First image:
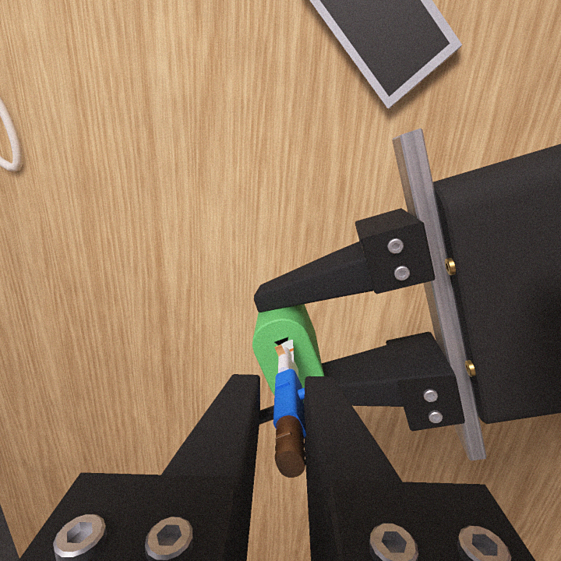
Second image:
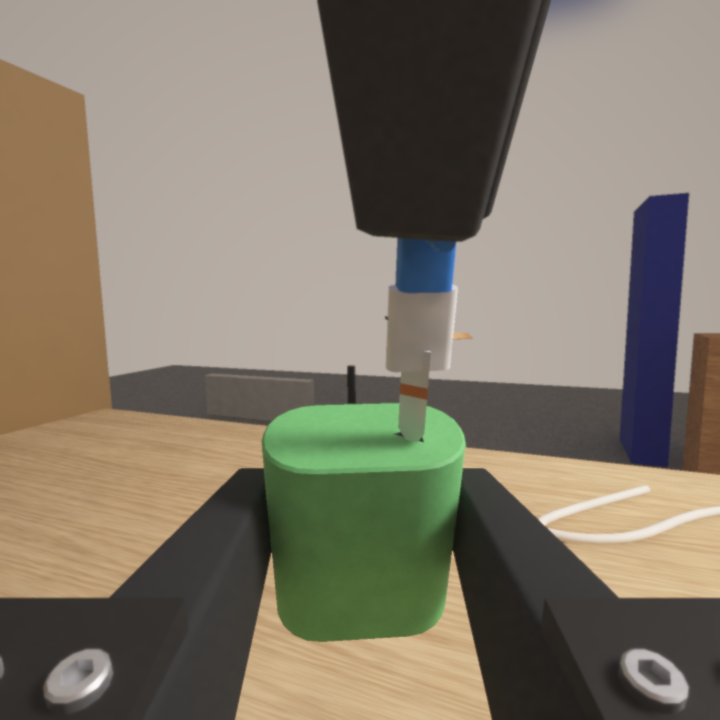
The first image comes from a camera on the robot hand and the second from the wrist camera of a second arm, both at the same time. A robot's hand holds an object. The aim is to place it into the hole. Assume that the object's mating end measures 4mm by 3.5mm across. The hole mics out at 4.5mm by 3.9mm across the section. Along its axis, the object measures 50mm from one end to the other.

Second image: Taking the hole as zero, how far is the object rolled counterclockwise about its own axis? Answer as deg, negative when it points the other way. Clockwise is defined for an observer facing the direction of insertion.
2

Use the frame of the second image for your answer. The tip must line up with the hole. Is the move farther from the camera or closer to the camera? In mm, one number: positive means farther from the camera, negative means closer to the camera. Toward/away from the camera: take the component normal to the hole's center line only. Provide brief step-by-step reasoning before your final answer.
The second image: tip at (412, 439), hole at (411, 433)
The first image: tip at (288, 342), hole at (282, 343)
Let g be the gap along the axis, d the offset away from the second image's camera, and s the offset to the right in the second image
s ≈ 0.2 mm
In the second image it looks -0.8 mm out along the axis: 0.84 g + 0.55 d = -0.8
In the first image it looks 1.7 mm across the axis (right is positive): -0.98 d - 0.18 s = 1.7
Solving: g = 0.2 mm, d = -1.8 mm
Answer: 1.8
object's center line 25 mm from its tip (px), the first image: (289, 386)
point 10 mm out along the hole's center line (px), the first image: (282, 358)
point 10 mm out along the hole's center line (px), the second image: (415, 374)
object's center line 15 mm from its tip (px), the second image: (419, 346)
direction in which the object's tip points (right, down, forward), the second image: [-0.01, 0.91, 0.41]
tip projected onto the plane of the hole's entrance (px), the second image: (412, 440)
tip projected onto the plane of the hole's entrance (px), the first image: (288, 342)
